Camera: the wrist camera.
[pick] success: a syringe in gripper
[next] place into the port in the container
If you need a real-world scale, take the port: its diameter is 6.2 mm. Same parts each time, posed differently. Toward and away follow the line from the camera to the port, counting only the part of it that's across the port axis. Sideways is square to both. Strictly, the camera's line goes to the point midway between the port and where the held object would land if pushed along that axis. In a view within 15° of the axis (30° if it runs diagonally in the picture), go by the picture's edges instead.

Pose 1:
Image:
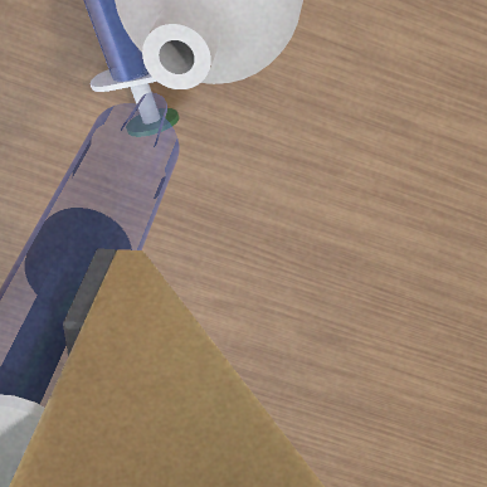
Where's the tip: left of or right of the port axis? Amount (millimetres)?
0.0 mm
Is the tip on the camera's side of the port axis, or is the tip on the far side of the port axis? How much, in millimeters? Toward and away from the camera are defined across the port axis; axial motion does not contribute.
0.0 mm
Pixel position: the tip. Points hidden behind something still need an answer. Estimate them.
[153, 105]
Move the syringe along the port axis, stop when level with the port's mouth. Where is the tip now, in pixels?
[176, 57]
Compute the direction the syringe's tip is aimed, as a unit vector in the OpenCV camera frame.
[0.01, -0.57, 0.82]

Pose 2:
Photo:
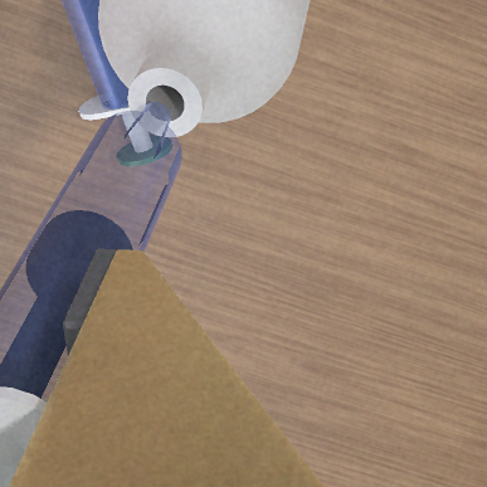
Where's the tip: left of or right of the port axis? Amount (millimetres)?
0.4 mm left
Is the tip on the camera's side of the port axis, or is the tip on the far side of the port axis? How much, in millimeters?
1.4 mm to the far side
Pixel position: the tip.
[156, 115]
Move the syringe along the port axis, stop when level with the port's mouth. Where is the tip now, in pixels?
[159, 109]
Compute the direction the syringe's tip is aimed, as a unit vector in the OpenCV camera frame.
[0.02, -0.55, 0.84]

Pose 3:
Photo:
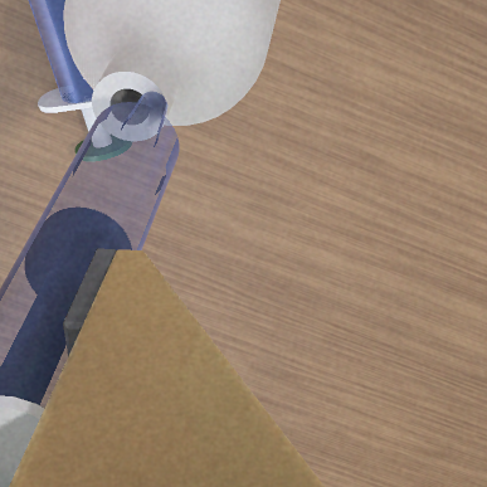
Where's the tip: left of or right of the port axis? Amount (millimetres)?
3.2 mm right
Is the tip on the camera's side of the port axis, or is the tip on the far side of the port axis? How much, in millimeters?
2.3 mm to the camera's side
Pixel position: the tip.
[153, 104]
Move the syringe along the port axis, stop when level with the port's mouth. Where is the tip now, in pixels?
[153, 104]
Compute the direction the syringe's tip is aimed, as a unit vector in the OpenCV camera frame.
[0.01, -0.57, 0.82]
